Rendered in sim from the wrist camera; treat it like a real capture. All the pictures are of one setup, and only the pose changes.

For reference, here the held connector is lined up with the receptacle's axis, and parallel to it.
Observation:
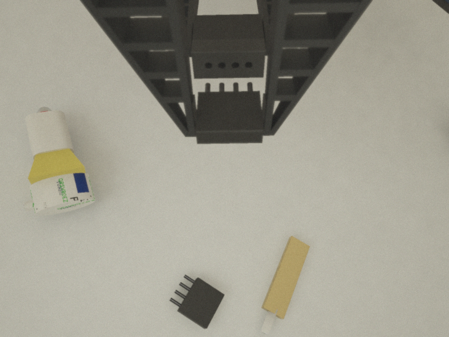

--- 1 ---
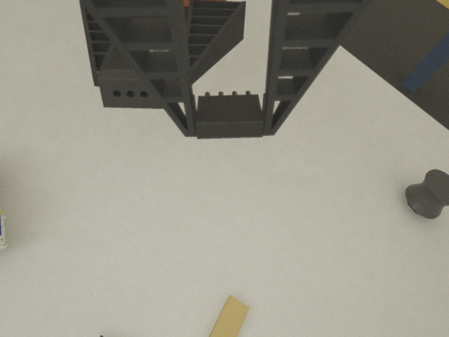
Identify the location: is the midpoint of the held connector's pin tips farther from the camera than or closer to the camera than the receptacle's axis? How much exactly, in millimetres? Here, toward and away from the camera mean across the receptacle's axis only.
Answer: closer, 7.9 mm

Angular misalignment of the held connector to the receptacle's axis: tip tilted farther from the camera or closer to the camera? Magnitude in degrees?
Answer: farther, 2.5°

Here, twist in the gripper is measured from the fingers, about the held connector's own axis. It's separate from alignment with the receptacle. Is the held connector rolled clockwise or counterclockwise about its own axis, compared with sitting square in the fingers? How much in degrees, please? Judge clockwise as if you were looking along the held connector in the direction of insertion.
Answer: counterclockwise, 0.1°
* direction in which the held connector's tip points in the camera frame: [-0.02, -0.62, 0.79]

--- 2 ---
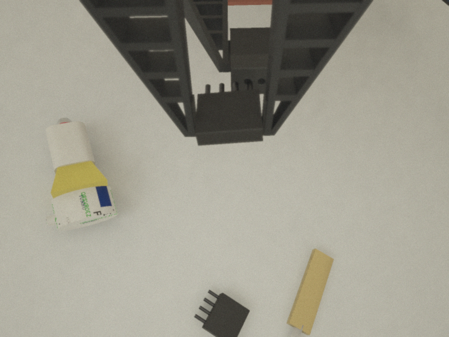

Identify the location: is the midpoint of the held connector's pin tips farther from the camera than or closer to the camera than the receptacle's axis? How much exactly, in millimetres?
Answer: closer, 2.0 mm

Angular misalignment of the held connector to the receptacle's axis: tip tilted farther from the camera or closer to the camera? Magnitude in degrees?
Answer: 0.0°

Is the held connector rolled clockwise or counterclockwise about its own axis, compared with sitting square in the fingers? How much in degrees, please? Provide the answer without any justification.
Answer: counterclockwise, 4.8°
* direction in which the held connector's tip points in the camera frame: [0.00, -0.79, 0.61]

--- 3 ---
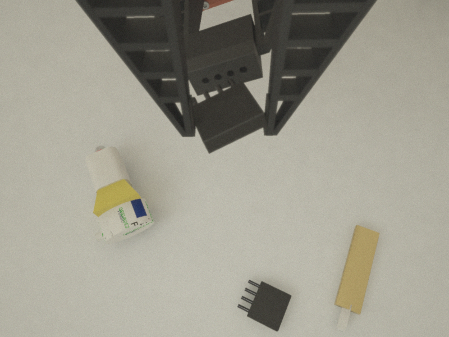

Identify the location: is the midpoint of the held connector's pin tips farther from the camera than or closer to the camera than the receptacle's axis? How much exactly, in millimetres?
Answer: closer, 0.5 mm

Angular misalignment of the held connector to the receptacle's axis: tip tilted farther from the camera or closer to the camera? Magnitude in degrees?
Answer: farther, 7.5°

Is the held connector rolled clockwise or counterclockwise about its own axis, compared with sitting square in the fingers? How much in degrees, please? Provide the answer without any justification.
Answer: counterclockwise, 17.0°
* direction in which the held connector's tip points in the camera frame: [-0.32, -0.68, 0.66]

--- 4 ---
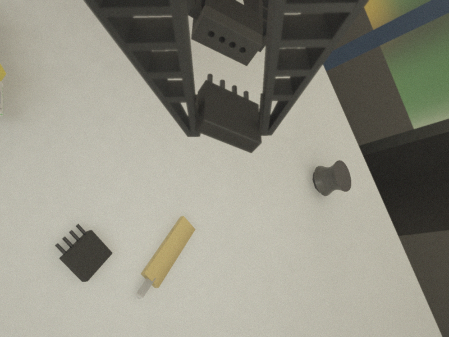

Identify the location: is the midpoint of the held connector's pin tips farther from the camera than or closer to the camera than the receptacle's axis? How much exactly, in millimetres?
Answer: closer, 2.3 mm

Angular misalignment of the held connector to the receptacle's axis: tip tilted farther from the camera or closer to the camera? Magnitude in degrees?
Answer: 0.0°

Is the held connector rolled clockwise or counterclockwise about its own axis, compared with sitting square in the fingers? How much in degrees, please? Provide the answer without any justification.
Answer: clockwise, 31.8°
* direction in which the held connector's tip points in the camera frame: [0.00, -0.79, 0.61]

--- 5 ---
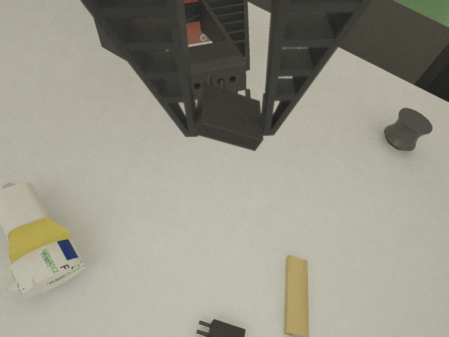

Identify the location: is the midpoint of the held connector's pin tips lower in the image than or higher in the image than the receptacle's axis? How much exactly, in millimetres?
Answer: higher, 7.8 mm

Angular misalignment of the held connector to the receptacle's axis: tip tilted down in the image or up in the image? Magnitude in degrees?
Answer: up, 11.9°

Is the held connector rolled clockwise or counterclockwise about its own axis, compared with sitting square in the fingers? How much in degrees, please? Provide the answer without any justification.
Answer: clockwise, 23.9°
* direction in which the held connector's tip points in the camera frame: [0.00, -0.79, 0.61]

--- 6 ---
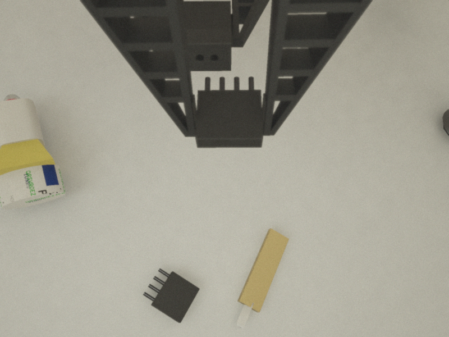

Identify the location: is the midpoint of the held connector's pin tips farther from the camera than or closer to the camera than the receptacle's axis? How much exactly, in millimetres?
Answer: farther, 2.2 mm

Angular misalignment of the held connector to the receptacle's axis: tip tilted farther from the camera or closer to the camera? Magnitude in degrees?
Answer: closer, 9.2°

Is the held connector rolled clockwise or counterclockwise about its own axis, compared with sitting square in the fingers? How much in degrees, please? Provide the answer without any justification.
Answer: counterclockwise, 0.1°
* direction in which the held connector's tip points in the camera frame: [0.01, -0.91, 0.42]

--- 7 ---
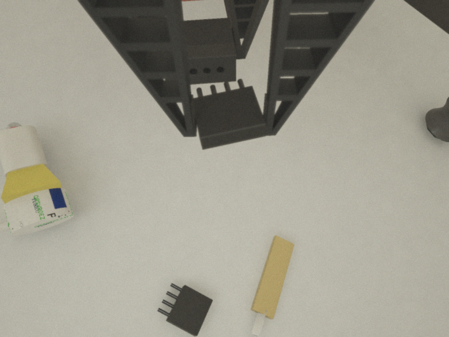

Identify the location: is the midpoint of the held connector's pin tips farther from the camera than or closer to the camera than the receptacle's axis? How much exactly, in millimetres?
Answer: closer, 0.2 mm

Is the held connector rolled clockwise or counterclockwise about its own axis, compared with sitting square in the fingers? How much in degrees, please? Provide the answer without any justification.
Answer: counterclockwise, 5.4°
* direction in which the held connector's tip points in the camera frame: [-0.18, -0.78, 0.60]
